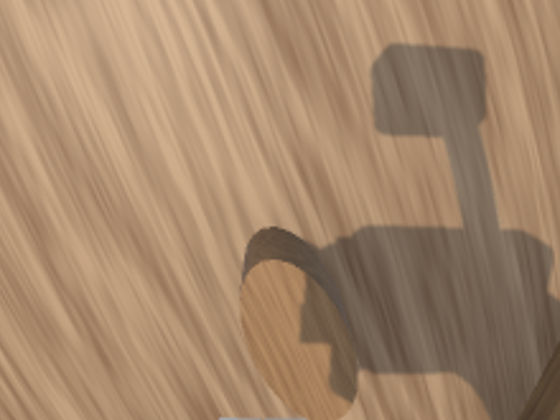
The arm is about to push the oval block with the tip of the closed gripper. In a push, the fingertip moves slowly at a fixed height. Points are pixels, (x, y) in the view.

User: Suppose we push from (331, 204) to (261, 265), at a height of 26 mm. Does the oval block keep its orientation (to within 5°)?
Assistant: No.
